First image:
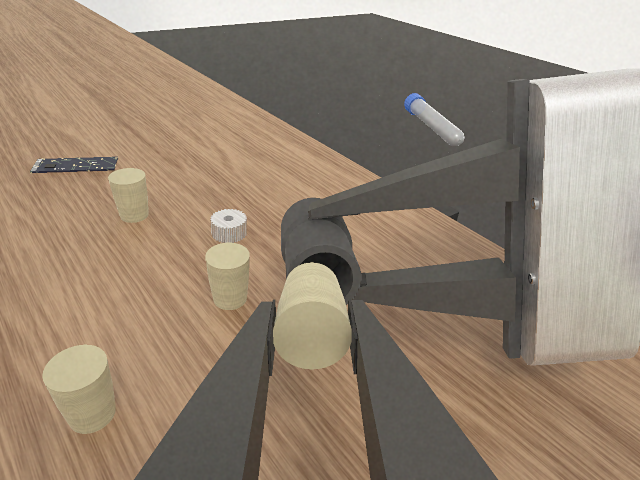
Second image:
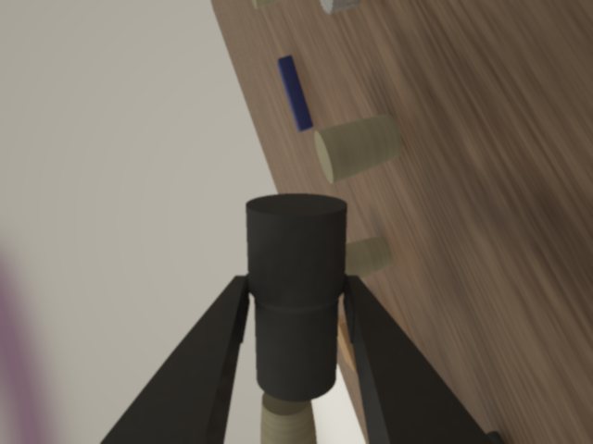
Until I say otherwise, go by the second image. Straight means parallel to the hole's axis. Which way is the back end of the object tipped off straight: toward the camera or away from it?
The back end is tipped away from the camera.
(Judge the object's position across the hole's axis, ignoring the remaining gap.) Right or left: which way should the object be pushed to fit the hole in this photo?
It should be pushed to the right.
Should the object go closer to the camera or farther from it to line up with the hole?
Closer
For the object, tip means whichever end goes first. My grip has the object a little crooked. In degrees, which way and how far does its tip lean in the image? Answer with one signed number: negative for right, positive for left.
2°
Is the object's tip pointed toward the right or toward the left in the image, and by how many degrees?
Toward the left, 2°
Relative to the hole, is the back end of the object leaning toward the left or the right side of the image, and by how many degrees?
Toward the right side, 2 degrees
